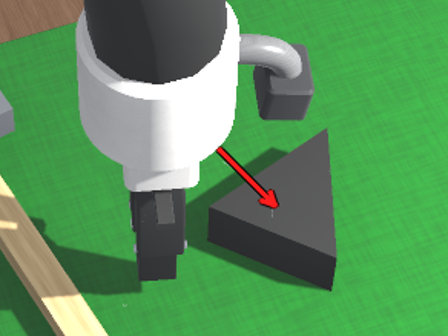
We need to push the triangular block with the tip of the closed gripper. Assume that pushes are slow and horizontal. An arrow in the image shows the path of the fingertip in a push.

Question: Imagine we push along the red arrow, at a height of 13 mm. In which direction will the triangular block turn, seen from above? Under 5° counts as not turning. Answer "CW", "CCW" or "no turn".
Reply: no turn
